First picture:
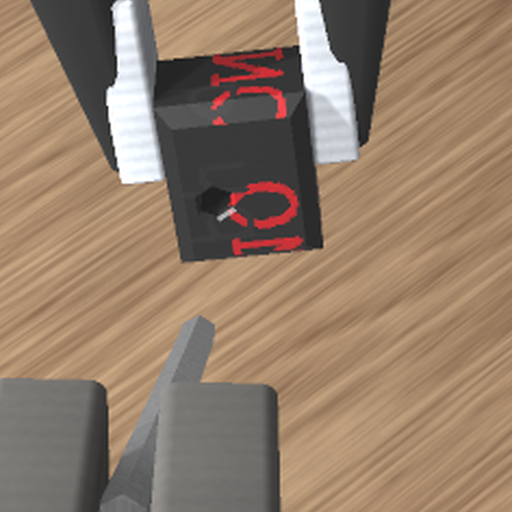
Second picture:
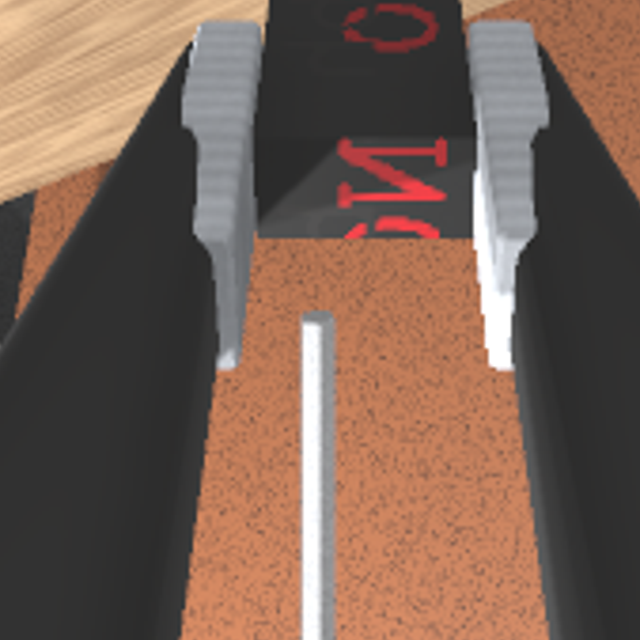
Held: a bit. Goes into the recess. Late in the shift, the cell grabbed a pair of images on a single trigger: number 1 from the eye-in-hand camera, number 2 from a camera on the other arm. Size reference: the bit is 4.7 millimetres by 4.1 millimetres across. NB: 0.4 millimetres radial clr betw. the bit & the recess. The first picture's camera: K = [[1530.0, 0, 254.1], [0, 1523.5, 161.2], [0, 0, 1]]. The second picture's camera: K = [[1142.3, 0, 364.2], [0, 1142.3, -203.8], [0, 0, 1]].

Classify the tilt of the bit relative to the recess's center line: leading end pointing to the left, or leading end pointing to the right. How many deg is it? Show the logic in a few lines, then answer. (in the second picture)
Leading end at x=317, y=315
30 mm back along its center line: x=318, y=559
If it were straight, that would be at x=321, y=467
The difference has a component of 4.6 px to the left
At about 7.59 px/mm, that's 4.6 / 7.59 = 0.6 mm
Its tail end leans asin(0.6 / 30) = 1° that way, so its leading end points to the right
Final answer: Right, 1°

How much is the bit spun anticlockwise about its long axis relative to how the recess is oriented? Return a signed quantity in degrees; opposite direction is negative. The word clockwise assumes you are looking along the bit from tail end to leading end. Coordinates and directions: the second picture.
-8

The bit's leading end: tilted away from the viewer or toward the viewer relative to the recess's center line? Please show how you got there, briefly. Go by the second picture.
Leading end at x=317, y=315
30 mm back along its center line: x=318, y=559
If it were straight, that would be at x=321, y=467
The difference has a component of 109.5 px toward the viewer
At about 7.56 px/mm, that's 109.5 / 7.56 = 14.5 mm
Its tail end leans asin(14.5 / 30) = 29° that way, so its leading end points away from the viewer
Final answer: Away
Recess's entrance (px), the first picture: x=215, y=203
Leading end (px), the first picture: x=199, y=331
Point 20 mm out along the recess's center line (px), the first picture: x=214, y=288
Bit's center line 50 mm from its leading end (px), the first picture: x=158, y=431
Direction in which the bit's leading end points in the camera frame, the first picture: [0.05, -0.09, 0.99]
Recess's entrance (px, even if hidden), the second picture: x=330, y=145
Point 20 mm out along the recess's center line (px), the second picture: x=332, y=269
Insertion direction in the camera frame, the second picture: [0.00, -0.90, -0.44]
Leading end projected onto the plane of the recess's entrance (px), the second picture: x=313, y=143
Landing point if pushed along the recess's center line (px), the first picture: x=203, y=206

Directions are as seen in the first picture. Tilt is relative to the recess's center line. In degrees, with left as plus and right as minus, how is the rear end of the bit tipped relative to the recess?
+4°

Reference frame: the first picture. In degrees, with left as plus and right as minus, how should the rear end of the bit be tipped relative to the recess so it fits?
-4°
